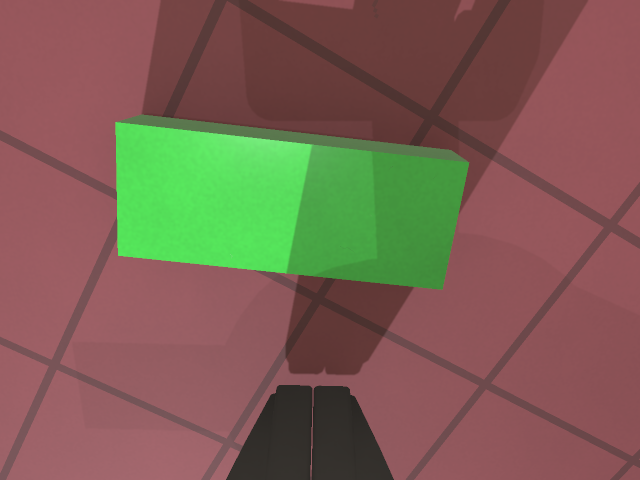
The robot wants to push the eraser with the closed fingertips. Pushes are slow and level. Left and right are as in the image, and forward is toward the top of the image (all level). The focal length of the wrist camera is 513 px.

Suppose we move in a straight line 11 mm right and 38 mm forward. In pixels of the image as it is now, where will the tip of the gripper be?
[372, 223]

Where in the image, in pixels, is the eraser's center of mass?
[290, 201]

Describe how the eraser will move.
It slides, and turns counterclockwise by about 20° (seen from above).
